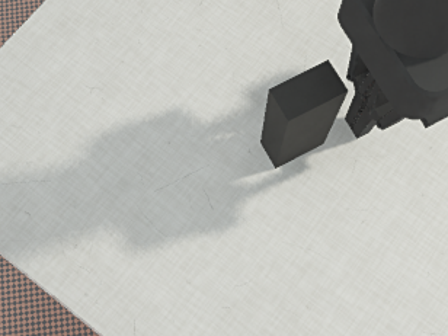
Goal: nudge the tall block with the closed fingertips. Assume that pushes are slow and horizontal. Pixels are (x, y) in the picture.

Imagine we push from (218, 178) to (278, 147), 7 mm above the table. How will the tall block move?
It slides along with almost no turn.
